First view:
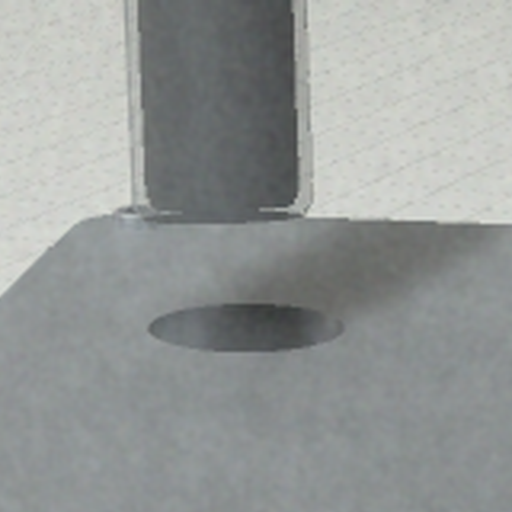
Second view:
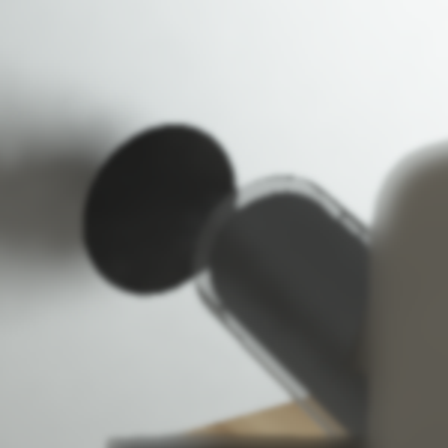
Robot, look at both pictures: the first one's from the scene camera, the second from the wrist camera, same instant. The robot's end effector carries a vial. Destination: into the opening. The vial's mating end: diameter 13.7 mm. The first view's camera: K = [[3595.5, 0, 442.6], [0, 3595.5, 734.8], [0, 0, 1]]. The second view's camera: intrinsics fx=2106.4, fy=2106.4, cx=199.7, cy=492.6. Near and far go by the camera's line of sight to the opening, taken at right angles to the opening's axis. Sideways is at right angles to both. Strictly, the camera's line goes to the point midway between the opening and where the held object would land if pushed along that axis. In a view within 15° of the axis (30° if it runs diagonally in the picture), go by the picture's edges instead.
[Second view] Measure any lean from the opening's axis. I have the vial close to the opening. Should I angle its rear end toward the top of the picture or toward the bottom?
Top
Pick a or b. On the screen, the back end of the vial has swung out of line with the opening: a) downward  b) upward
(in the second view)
a
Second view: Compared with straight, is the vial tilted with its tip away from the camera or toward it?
It's tilted with its tip away from the camera.
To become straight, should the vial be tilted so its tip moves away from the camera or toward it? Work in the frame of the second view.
It should be tilted so its tip moves toward the camera.
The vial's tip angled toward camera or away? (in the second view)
away
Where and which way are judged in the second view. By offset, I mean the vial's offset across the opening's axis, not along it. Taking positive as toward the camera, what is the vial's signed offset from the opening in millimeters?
-4 mm
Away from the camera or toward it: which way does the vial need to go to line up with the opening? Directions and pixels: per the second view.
toward
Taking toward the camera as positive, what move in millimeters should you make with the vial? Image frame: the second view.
4 mm
